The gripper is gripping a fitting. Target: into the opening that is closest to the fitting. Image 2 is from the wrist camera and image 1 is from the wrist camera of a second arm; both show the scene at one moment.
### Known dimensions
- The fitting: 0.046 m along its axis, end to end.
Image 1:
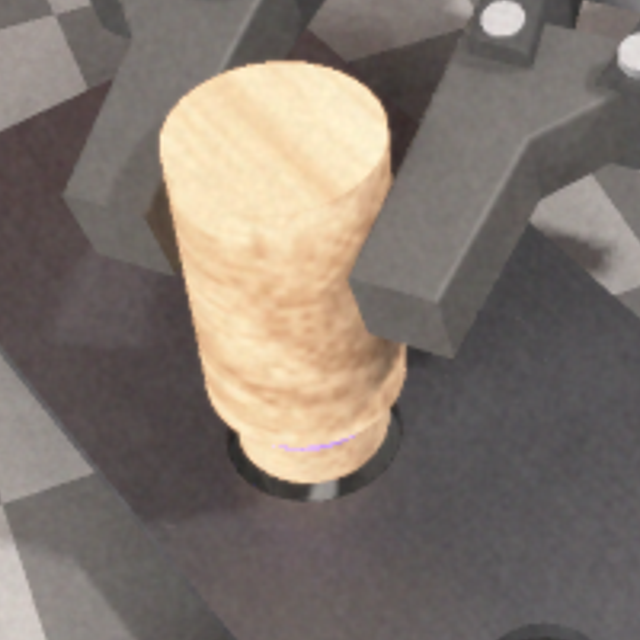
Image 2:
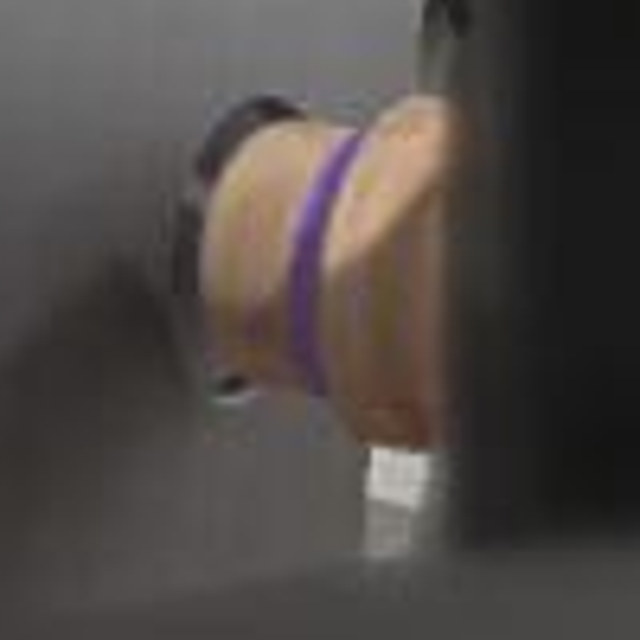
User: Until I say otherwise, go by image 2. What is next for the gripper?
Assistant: It's lined up and straight, so slide it straight in.
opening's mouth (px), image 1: [314, 430]
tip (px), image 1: [314, 426]
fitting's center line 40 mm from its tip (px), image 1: [280, 179]
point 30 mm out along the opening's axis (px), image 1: [290, 253]
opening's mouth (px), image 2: [252, 249]
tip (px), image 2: [263, 251]
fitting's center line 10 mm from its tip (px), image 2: [396, 272]
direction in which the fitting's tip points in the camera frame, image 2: [-0.97, -0.12, 0.22]
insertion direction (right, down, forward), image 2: [-0.97, -0.12, 0.22]
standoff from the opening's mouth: 0.9 mm
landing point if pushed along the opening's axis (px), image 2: [252, 249]
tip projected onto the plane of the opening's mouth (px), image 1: [314, 430]
